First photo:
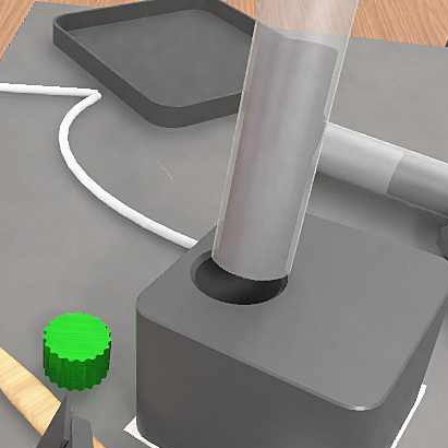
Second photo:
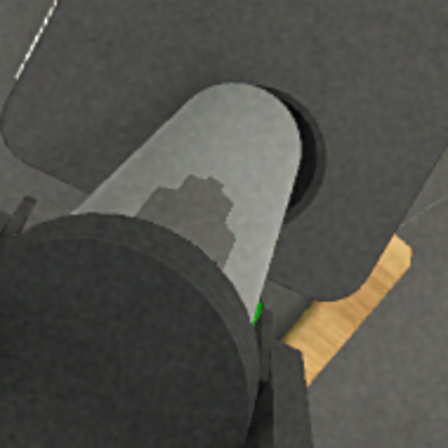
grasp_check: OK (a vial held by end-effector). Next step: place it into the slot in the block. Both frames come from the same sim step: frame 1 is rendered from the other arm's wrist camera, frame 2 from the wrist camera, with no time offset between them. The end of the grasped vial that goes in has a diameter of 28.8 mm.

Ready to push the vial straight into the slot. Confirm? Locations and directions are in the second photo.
No. Tilt the vial's back end 8° right and 8° away from the camera, pivoting on its leading end. Move the vial 2.3 mm right and 4.6 mm away from the camera. Then slide it straight in.
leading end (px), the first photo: x=250, y=263
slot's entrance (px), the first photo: x=238, y=274
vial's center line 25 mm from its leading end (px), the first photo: x=264, y=198
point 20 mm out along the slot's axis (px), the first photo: x=243, y=227
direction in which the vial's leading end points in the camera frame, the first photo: [-0.10, 0.88, 0.47]
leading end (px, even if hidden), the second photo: x=235, y=147
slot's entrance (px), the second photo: x=248, y=160
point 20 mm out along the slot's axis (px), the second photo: x=255, y=190
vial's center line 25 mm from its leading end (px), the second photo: x=221, y=171
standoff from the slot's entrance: 3.0 mm
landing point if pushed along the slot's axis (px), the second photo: x=234, y=143
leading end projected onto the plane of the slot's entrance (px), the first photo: x=249, y=269
